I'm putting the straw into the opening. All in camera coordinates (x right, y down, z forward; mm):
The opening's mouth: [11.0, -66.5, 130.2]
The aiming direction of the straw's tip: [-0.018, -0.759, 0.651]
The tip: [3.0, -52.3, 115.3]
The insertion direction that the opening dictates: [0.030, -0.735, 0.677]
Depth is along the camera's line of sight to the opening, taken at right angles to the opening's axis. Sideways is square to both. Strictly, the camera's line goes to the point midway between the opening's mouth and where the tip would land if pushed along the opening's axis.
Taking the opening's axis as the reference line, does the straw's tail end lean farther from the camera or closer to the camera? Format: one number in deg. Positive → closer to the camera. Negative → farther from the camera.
-2
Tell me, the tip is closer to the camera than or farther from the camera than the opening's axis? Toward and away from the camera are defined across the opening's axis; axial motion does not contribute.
closer
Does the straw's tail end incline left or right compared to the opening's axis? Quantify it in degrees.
right, 3°
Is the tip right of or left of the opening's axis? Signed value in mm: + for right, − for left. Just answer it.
-7.2
